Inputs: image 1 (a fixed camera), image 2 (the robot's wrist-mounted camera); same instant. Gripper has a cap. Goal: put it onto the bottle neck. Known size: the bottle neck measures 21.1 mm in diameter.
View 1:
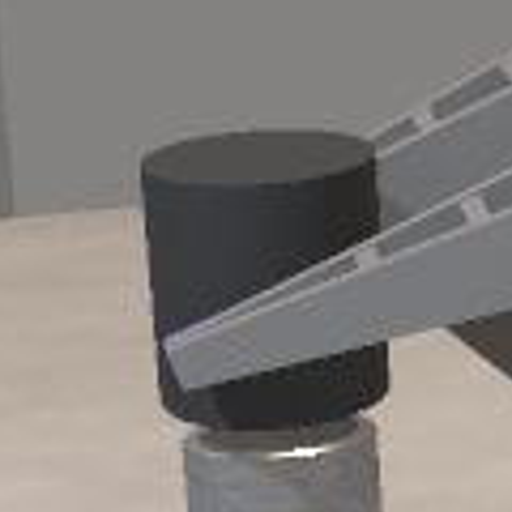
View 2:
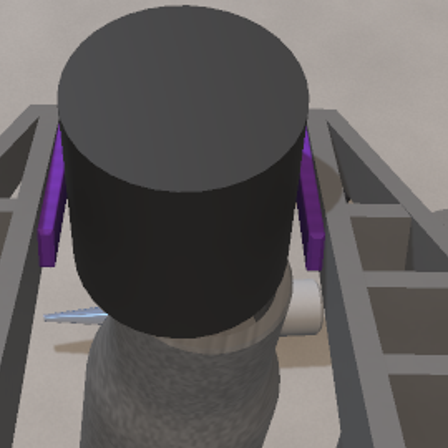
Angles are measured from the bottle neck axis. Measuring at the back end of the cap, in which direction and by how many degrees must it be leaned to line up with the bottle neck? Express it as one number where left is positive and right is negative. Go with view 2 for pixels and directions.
-5°

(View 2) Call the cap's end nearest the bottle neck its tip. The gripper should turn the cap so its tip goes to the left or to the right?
So the tip goes to the left.

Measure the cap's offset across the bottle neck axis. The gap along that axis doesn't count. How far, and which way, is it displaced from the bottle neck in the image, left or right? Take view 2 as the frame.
3.4 mm left

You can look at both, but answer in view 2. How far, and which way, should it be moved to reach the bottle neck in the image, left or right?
3.4 mm right

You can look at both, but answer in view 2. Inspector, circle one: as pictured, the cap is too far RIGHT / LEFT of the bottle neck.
Left
